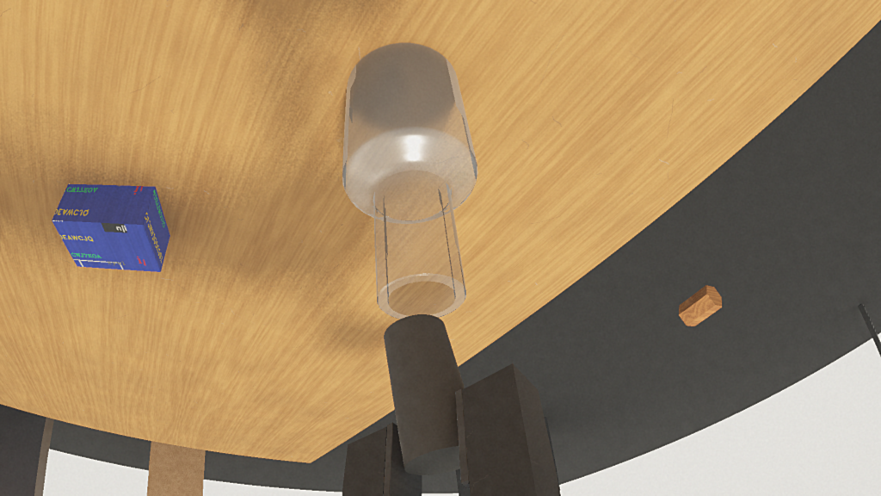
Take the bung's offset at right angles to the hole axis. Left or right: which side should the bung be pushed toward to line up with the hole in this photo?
right

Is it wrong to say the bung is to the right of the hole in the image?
Yes

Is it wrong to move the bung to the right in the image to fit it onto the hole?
No

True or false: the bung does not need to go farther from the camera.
True

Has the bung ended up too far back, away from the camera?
Yes

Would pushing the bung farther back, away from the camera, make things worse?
Yes

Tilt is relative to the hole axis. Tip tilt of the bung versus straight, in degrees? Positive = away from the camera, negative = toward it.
+6°

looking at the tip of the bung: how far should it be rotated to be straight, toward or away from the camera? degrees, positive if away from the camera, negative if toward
-6°

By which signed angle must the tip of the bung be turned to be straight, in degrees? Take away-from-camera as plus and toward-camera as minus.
-6°

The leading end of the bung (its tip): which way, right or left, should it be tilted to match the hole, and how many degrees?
Right, 7°
